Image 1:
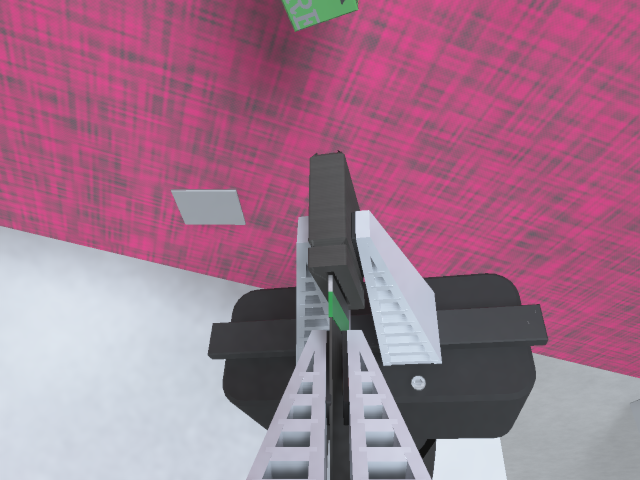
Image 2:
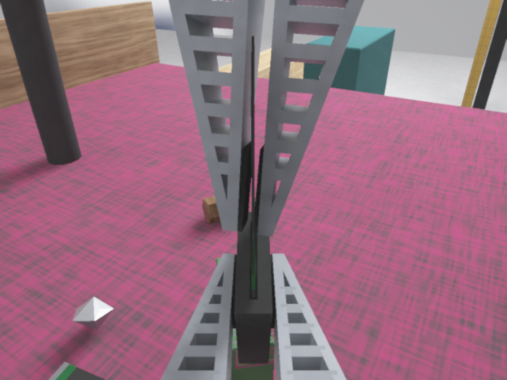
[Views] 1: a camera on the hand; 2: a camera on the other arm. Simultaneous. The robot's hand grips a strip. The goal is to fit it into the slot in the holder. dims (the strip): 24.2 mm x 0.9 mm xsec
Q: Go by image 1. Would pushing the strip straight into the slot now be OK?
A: Yes. It's lined up and straight, so guide it straight in.

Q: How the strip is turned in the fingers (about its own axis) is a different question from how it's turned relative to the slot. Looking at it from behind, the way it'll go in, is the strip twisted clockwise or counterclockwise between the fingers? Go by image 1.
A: counterclockwise

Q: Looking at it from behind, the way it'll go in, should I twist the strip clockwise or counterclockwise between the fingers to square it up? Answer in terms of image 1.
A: clockwise
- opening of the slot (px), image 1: (339, 290)
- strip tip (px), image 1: (339, 292)
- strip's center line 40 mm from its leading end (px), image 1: (341, 467)
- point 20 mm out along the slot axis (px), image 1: (340, 371)
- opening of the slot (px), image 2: (253, 256)
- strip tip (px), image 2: (253, 256)
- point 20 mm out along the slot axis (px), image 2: (253, 205)
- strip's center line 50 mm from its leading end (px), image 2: (252, 87)
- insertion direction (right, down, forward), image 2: [0.00, 0.71, 0.70]
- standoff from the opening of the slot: 0.4 mm
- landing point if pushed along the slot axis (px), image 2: (253, 257)
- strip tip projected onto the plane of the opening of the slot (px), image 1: (339, 290)
